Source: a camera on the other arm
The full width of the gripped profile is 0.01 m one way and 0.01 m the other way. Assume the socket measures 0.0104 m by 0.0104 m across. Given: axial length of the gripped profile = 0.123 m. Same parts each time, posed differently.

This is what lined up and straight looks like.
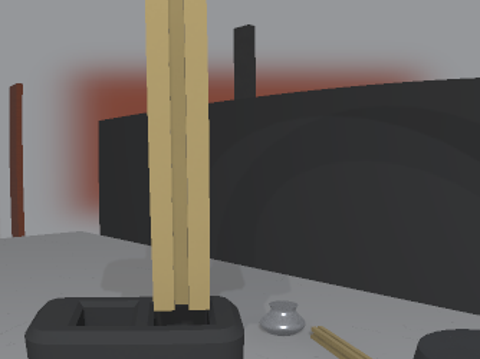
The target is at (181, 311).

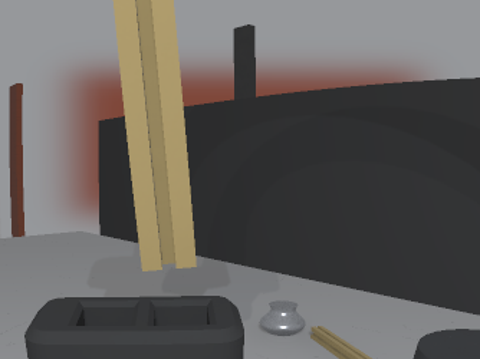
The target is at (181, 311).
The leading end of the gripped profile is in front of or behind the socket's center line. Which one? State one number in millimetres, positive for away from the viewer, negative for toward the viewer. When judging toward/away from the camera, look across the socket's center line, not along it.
4
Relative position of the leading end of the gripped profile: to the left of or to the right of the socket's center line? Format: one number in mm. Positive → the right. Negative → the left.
-2
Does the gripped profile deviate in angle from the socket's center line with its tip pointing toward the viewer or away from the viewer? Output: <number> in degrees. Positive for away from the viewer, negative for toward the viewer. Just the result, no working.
3
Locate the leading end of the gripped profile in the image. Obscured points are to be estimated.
(169, 259)
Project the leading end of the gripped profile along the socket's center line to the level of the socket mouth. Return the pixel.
(170, 303)
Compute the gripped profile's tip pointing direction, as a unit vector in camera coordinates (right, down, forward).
[0.09, 0.94, 0.32]

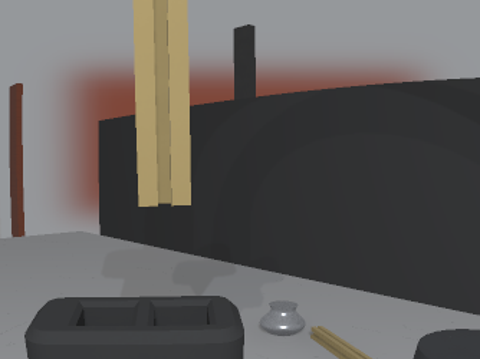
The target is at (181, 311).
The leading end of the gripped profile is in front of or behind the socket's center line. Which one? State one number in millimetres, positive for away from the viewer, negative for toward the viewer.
11
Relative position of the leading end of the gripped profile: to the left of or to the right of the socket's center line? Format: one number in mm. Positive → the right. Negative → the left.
-3
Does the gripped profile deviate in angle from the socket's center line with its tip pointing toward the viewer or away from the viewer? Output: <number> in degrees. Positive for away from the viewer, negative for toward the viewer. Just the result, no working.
0
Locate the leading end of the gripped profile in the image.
(164, 201)
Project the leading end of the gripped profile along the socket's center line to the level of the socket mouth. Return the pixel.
(166, 291)
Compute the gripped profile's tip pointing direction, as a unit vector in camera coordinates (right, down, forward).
[0.02, 0.96, 0.27]

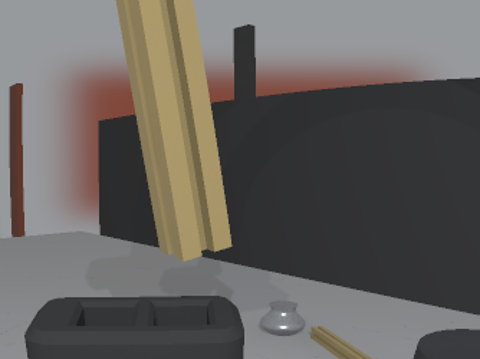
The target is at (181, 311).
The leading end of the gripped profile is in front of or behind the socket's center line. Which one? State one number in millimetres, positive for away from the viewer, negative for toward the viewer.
2
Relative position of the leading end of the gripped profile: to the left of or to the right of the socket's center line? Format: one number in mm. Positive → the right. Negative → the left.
3
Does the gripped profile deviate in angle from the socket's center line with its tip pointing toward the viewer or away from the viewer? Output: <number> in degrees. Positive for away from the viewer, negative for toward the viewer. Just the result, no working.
0
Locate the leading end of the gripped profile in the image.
(195, 248)
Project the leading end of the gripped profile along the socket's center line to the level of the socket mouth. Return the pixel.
(195, 307)
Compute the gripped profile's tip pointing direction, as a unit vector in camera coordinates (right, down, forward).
[0.16, 0.95, 0.27]

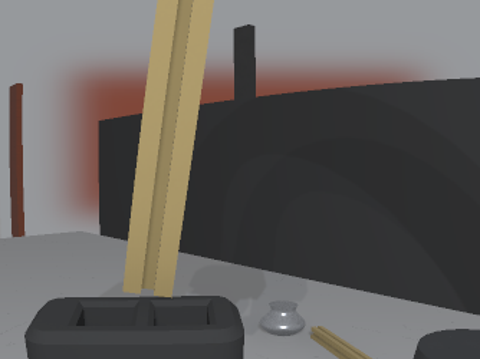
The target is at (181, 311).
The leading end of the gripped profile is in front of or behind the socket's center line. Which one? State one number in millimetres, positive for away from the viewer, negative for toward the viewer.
12
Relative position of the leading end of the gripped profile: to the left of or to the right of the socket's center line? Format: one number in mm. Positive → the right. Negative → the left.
-6
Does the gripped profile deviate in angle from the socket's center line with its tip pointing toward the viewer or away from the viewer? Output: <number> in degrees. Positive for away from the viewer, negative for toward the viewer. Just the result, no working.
4
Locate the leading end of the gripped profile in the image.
(148, 284)
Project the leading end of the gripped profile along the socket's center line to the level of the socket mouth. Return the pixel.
(148, 290)
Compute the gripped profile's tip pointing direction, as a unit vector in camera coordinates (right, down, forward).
[-0.13, 0.93, 0.33]
